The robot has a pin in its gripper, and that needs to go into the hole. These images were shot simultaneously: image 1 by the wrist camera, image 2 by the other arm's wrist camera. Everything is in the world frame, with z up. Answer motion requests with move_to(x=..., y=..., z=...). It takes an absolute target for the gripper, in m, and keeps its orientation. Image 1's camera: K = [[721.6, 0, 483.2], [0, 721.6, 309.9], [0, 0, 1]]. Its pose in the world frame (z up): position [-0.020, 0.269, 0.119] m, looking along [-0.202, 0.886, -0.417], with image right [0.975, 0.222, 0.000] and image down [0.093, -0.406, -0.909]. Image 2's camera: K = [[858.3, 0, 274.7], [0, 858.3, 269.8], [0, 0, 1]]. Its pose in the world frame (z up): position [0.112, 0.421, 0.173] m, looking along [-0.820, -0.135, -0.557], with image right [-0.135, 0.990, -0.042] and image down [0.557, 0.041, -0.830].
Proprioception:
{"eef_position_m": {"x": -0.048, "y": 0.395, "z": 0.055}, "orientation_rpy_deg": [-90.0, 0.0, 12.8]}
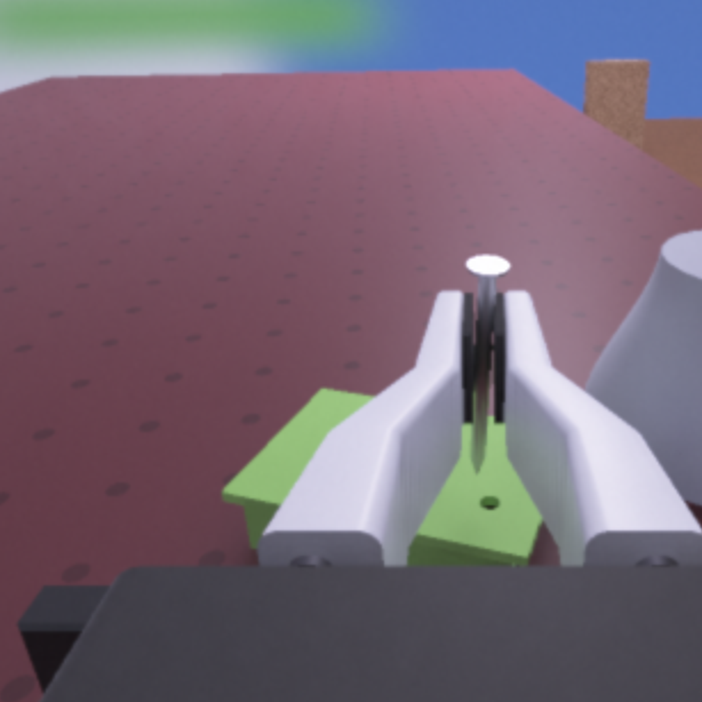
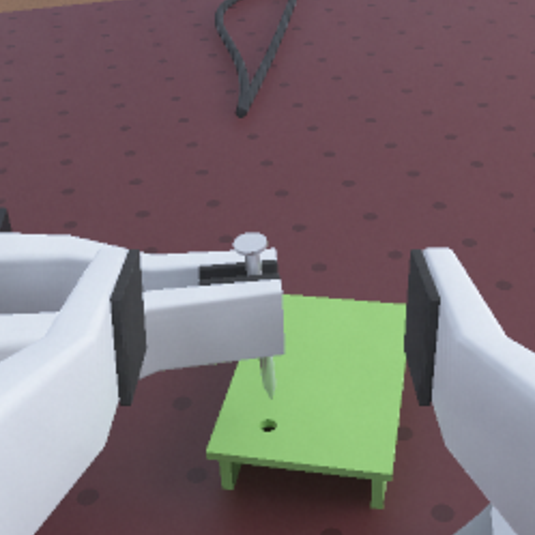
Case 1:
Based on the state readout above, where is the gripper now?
{"x": -0.048, "y": 0.395, "z": 0.055}
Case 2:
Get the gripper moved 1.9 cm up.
move_to(x=-0.048, y=0.395, z=0.074)
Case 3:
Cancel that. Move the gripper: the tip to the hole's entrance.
move_to(x=-0.045, y=0.394, z=0.049)
